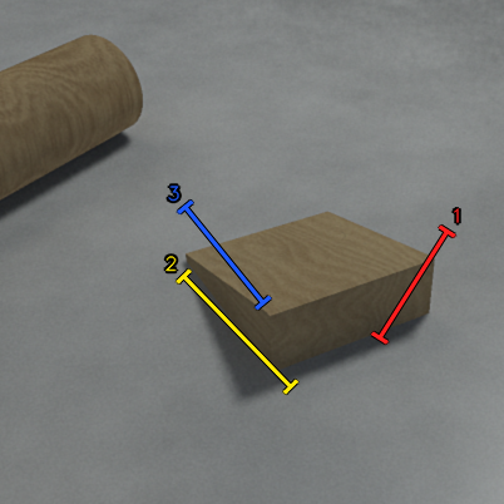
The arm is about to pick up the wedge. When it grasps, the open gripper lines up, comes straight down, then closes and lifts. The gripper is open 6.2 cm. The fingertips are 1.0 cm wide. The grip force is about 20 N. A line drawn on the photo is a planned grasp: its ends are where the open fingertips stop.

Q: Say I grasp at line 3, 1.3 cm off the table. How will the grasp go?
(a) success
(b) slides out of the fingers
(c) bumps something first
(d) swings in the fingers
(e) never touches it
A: c
